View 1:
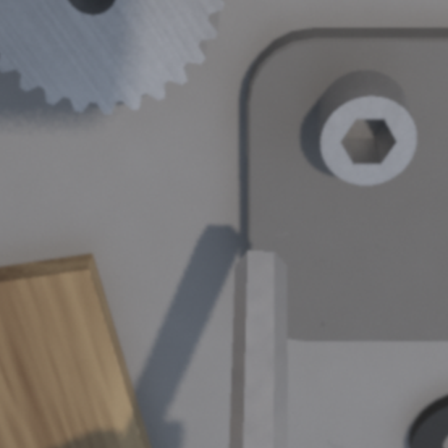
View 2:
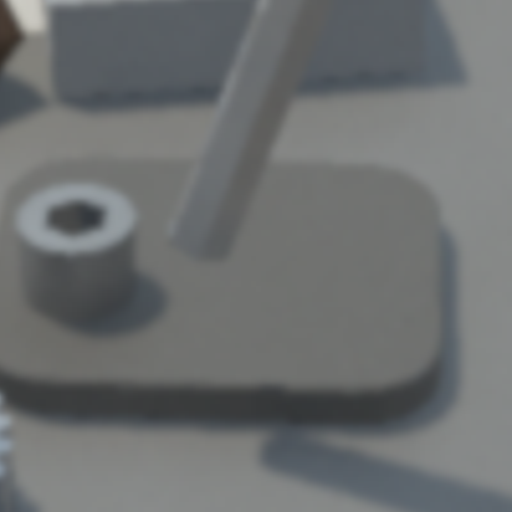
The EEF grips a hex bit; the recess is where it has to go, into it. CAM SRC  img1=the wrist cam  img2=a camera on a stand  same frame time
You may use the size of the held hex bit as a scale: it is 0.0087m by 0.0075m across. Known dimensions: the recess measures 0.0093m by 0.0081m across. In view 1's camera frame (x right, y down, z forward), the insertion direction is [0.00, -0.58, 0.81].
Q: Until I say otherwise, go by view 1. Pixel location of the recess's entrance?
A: [368, 142]
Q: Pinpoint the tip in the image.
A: [261, 263]
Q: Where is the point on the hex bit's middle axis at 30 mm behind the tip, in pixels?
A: [258, 417]
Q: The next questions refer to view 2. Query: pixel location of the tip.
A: [198, 243]
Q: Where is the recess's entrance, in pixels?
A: [75, 217]
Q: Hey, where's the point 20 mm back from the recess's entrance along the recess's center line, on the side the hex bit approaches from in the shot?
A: [68, 90]
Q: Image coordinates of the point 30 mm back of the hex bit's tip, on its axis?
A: [274, 54]
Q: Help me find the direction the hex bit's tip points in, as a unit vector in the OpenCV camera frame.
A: [-0.28, 0.83, 0.49]
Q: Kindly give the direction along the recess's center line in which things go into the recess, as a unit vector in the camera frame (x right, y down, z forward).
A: [0.05, 0.89, 0.46]
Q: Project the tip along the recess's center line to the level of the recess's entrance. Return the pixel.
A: [200, 301]
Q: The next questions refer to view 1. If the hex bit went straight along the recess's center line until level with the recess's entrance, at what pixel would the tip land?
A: [260, 236]
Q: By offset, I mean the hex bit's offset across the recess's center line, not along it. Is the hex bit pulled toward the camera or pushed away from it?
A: pushed
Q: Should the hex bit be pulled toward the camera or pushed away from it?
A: pulled
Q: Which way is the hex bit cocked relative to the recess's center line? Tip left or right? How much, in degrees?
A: Right, 3°
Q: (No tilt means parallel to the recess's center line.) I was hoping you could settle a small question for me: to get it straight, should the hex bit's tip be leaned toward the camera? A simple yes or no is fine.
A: No
